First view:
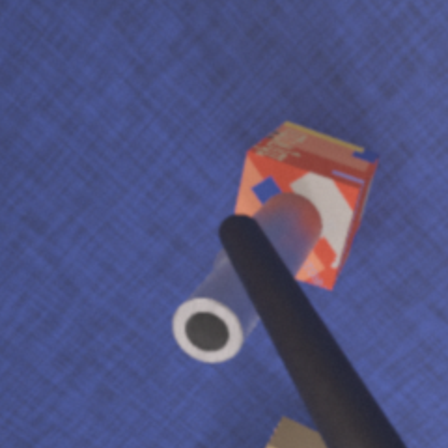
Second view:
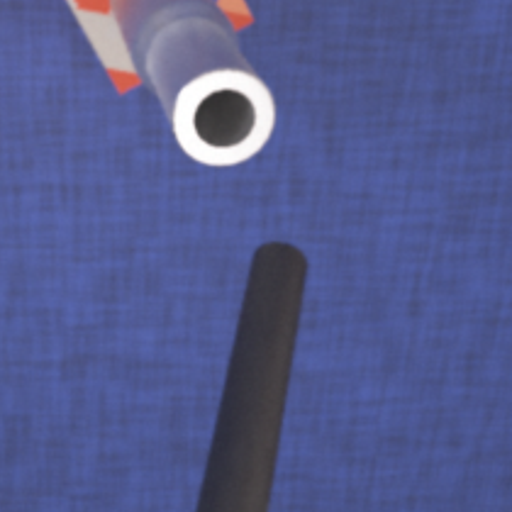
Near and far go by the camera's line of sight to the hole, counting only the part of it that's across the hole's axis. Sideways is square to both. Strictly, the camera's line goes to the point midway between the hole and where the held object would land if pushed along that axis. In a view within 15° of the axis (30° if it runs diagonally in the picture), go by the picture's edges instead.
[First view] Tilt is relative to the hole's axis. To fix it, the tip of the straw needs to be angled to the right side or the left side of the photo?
It needs to be angled to the right side.

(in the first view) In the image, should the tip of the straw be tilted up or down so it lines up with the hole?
down

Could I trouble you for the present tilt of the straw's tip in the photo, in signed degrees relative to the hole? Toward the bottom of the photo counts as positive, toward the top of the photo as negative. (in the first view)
-3°

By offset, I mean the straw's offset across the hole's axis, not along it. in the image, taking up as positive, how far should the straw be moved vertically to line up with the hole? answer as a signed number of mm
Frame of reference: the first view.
-21.7 mm

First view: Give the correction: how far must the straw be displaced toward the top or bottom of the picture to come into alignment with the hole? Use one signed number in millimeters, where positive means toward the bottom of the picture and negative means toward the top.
+21.7 mm

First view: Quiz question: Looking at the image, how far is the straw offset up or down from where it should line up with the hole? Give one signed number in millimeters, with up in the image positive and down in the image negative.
+21.7 mm

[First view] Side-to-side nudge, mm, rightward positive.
-10.7 mm
